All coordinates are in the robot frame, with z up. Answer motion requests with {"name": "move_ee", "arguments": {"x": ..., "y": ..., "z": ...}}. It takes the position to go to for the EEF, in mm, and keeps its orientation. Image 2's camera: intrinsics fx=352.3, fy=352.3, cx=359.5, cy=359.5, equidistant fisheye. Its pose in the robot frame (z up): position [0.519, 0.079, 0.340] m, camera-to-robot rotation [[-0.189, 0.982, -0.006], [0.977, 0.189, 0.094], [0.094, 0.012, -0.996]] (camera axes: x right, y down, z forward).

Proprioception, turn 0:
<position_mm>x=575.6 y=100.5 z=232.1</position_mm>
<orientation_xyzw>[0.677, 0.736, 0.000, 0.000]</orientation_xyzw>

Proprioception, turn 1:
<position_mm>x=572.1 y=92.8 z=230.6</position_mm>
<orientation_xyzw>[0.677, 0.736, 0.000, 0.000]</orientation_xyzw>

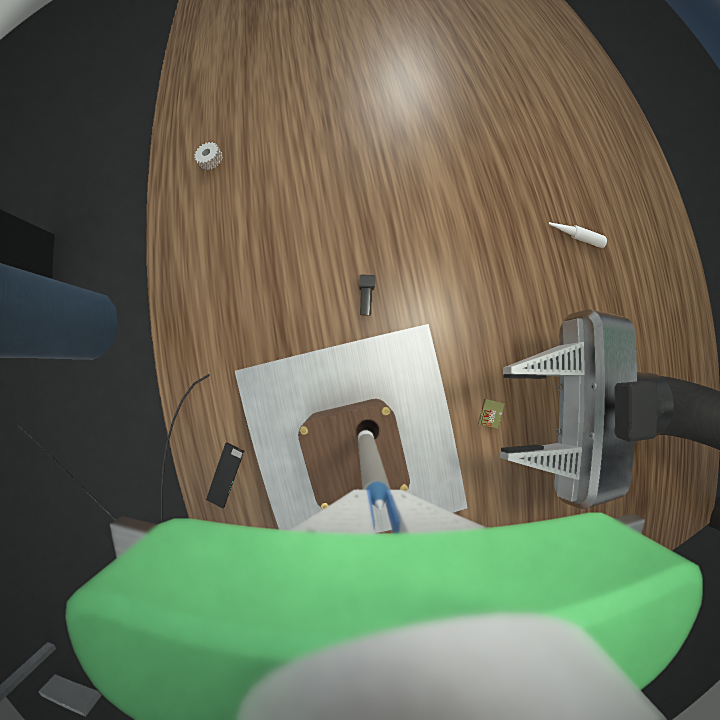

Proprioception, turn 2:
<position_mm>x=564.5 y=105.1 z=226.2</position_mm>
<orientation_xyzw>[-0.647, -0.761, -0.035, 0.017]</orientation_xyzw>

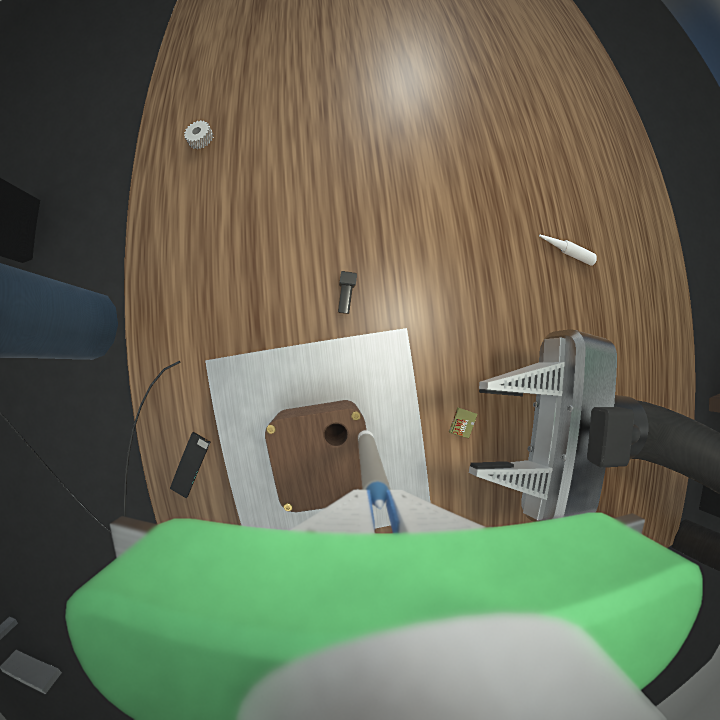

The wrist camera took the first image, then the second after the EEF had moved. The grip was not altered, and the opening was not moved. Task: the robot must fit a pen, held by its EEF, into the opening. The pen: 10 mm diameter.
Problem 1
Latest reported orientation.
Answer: [-0.647, -0.761, -0.035, 0.017]
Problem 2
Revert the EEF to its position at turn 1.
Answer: {"name": "move_ee", "arguments": {"x": 572.1, "y": 92.8, "z": 230.6}}
